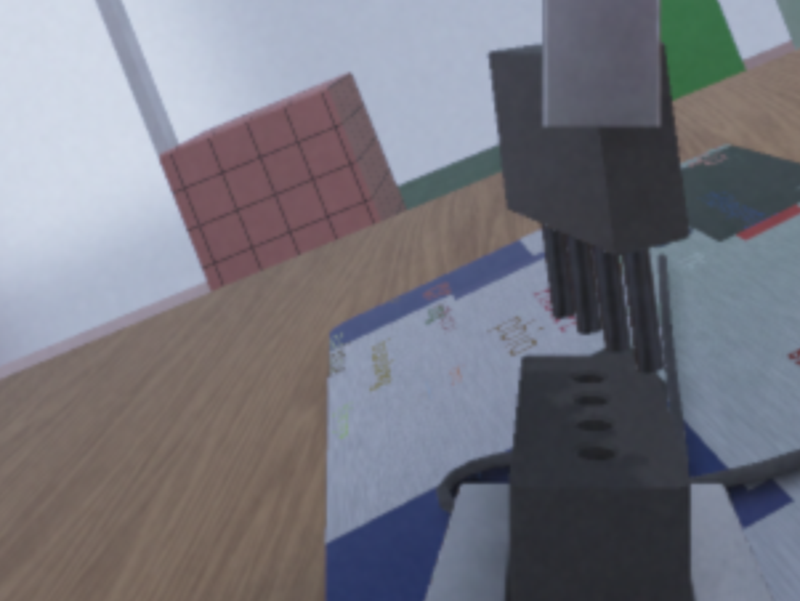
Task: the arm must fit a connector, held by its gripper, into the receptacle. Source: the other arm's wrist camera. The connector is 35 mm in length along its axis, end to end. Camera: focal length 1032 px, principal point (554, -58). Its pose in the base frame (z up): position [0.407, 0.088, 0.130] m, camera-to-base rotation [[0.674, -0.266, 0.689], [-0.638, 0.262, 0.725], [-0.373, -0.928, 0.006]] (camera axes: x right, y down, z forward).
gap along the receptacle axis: 8.7 mm
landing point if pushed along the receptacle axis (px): (603, 414)

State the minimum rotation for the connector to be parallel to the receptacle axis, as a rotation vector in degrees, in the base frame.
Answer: [3, 7, 0]

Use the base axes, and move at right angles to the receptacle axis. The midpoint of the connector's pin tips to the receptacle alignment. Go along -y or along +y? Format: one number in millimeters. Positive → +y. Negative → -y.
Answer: 2.0
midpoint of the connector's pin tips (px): (603, 338)

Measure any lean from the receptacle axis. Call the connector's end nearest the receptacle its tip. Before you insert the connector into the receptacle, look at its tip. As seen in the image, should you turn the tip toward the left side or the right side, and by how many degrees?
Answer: The left side, 7 degrees

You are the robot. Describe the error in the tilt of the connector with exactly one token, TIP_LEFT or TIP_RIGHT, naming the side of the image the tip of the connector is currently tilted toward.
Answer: TIP_RIGHT

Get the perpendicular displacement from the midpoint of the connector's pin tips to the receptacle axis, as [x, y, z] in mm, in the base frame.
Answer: [0.2, 2.0, 0.4]
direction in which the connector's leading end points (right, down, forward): [0.13, 0.99, -0.05]
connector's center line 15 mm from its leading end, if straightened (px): (602, 210)
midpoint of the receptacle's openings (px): (592, 409)

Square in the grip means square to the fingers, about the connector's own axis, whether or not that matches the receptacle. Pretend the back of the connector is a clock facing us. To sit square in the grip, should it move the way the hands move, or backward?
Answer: It should move the way the hands move, 22°.

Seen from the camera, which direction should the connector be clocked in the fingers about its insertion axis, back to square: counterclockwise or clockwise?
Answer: clockwise

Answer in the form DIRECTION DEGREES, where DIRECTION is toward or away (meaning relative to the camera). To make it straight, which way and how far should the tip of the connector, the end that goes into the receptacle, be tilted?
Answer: toward 3

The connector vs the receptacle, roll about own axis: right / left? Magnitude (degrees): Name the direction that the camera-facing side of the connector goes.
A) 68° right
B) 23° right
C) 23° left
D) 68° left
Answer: B
